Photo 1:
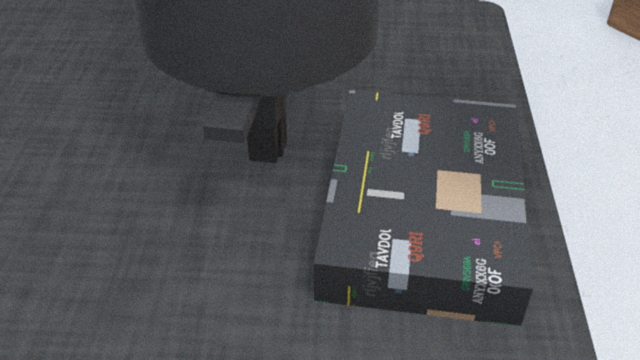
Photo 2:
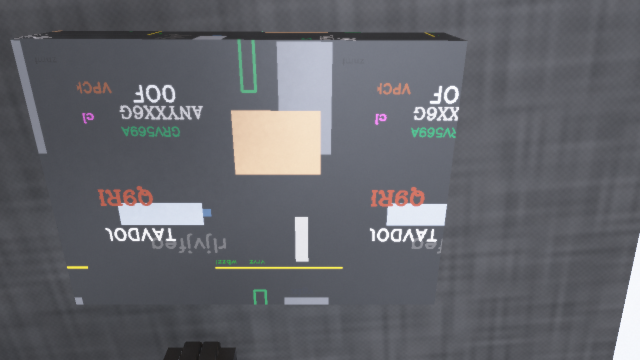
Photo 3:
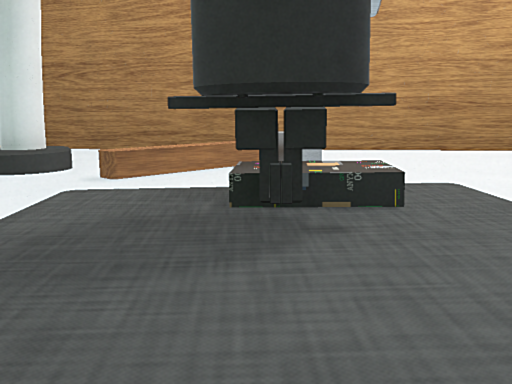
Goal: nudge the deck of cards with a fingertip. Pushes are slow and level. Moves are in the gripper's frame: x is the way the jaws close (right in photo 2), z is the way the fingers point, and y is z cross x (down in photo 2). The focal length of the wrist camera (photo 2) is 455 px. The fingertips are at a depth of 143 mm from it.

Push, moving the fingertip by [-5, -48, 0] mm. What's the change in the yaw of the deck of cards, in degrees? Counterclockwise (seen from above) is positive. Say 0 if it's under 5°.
-18

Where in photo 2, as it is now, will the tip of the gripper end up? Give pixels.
[169, 223]

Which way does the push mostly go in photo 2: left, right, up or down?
up

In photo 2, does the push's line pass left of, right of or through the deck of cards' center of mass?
Left of it

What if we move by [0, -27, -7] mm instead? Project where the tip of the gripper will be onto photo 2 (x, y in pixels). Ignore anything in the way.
[190, 301]

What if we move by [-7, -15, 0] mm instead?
[178, 320]

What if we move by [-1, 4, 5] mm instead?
[204, 355]
